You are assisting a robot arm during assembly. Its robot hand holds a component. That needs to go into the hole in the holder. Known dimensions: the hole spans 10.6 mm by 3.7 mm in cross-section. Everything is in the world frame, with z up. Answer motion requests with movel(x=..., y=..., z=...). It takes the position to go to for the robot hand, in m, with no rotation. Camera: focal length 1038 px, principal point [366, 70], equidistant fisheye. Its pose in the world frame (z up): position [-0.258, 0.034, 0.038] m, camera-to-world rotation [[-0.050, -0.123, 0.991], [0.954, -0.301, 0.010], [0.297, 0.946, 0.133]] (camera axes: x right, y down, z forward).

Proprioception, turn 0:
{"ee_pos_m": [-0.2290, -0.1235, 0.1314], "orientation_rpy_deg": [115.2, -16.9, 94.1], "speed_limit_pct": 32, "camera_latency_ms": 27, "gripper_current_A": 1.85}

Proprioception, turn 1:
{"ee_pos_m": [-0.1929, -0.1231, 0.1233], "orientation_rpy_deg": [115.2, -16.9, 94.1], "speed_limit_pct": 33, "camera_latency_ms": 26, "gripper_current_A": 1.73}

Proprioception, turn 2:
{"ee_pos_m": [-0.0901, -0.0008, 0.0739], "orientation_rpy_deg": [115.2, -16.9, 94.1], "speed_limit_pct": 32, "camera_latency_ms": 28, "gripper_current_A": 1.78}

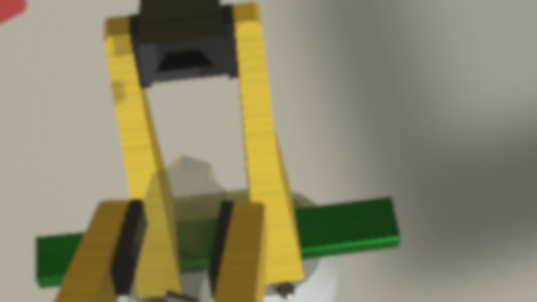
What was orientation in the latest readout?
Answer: [115.2, -16.9, 94.1]
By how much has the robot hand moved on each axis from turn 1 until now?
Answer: [0.1028, 0.1223, -0.0494]
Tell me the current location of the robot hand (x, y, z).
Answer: [-0.0901, -0.0008, 0.0739]
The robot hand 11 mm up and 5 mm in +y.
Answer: movel(x=-0.0901, y=0.0042, z=0.0849)
